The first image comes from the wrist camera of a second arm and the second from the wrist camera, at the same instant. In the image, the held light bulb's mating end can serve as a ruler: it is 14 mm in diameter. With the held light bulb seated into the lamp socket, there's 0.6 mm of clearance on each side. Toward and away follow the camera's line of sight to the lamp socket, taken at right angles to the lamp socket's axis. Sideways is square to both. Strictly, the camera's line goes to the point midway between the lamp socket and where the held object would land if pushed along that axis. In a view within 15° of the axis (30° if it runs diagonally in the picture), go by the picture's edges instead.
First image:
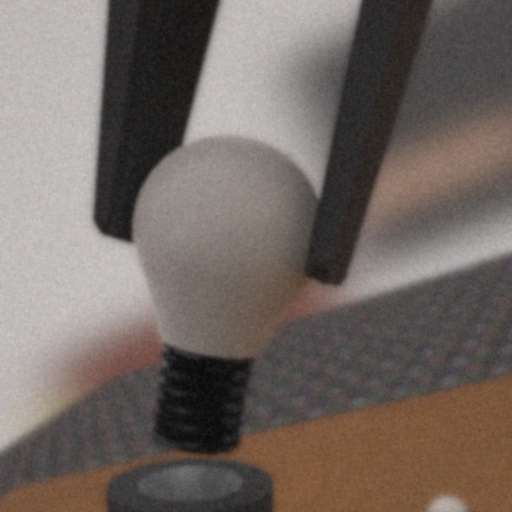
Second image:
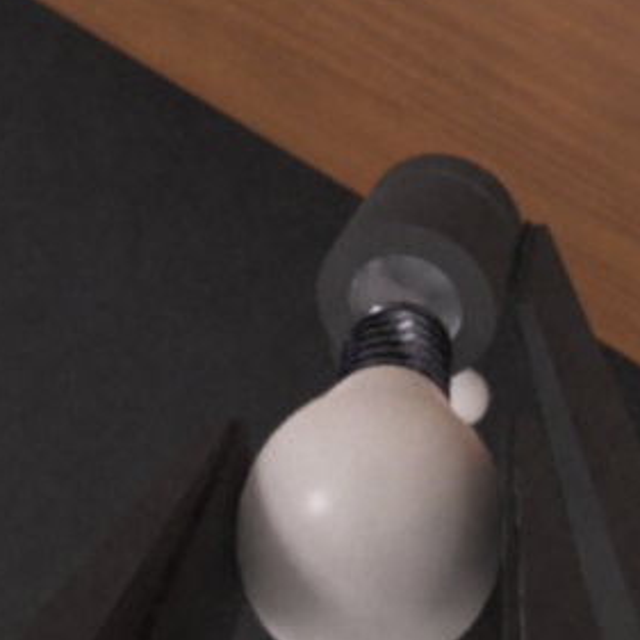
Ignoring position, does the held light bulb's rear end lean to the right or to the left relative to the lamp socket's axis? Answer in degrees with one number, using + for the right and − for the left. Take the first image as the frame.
+10
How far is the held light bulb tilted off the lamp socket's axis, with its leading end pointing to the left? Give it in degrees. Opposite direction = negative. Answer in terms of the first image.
+10
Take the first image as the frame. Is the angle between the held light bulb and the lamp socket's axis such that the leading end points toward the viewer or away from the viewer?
away
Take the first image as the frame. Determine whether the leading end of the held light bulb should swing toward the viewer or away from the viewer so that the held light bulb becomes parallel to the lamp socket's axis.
toward
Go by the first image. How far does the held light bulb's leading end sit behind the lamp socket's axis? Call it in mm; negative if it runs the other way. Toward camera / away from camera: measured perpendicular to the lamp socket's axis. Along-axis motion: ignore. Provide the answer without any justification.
-2
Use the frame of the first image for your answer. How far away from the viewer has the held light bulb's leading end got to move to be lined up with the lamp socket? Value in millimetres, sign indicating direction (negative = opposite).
+2
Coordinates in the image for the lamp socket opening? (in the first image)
x=190, y=482
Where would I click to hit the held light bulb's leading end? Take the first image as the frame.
x=194, y=439
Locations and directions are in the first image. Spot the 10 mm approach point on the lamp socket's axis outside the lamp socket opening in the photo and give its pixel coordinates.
x=189, y=415
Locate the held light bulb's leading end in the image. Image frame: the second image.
x=399, y=346
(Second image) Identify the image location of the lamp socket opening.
x=405, y=305
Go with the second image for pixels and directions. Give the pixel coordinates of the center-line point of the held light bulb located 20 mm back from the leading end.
x=383, y=453
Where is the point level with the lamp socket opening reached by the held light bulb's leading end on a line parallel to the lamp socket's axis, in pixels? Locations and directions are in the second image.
x=413, y=315
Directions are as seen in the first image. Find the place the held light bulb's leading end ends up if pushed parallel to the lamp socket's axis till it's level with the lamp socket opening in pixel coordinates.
x=194, y=486
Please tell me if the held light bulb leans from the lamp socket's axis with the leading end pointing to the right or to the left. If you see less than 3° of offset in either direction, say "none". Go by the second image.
left
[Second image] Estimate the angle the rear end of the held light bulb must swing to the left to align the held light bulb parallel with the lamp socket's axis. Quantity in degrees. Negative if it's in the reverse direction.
+9
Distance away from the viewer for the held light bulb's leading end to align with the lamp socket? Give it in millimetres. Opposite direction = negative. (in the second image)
-1
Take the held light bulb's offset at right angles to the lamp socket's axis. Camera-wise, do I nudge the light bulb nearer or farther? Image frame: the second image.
nearer
